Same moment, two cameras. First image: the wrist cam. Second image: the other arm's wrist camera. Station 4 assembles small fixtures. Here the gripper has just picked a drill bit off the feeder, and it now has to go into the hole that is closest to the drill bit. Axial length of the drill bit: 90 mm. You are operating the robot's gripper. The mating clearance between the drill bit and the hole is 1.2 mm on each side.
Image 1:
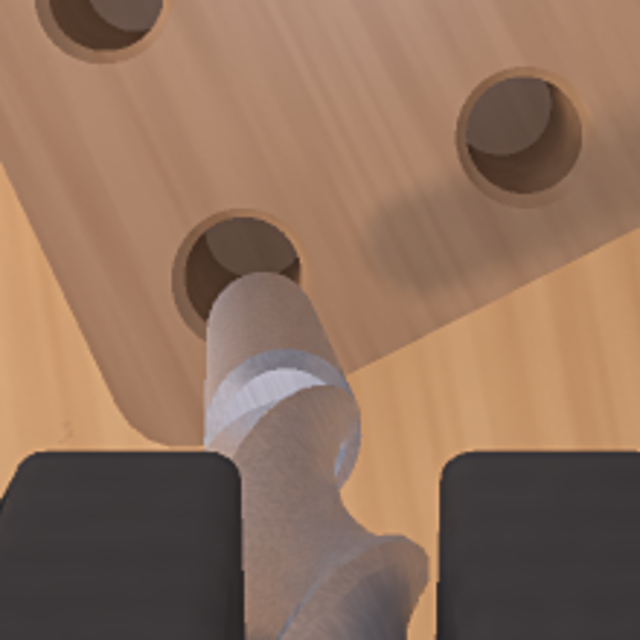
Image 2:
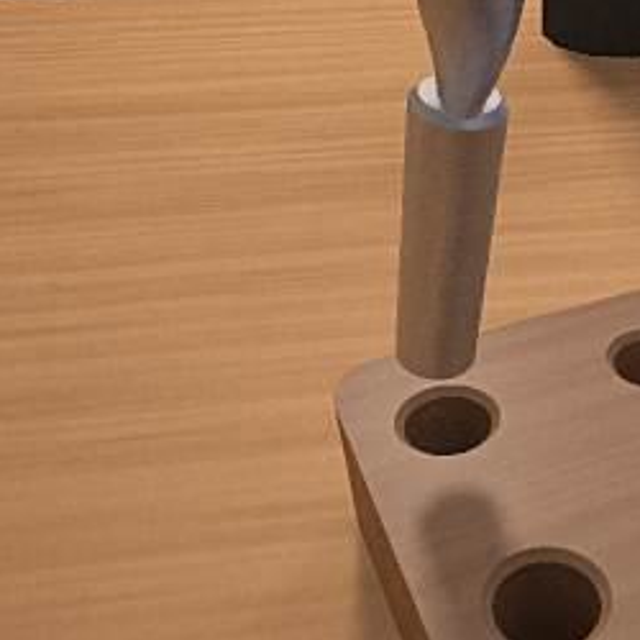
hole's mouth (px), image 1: (242, 279)
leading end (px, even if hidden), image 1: (262, 327)
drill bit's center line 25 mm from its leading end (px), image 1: (273, 384)
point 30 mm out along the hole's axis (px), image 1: (215, 384)
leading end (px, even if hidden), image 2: (435, 356)
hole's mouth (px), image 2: (447, 418)
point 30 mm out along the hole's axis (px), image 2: (431, 251)
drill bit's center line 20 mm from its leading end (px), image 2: (445, 244)
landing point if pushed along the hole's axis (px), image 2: (442, 432)
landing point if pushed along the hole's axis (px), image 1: (270, 282)
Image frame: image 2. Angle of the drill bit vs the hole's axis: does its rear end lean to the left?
no
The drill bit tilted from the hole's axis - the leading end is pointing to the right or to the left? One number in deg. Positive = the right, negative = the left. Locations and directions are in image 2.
-7.9
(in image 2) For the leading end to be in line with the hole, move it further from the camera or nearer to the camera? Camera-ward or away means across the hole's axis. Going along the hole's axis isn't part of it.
further
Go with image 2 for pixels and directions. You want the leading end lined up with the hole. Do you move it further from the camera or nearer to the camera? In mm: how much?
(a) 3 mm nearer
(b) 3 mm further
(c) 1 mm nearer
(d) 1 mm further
b
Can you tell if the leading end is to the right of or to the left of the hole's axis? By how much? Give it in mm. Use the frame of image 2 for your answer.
1 mm left
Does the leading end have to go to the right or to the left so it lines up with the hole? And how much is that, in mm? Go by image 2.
1 mm right
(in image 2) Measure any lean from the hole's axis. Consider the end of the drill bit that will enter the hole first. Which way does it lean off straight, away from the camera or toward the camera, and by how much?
Away from the camera, 7.5°
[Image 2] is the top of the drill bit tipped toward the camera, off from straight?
yes
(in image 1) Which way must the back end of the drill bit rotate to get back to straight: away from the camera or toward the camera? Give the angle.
Away from the camera, 10.2°
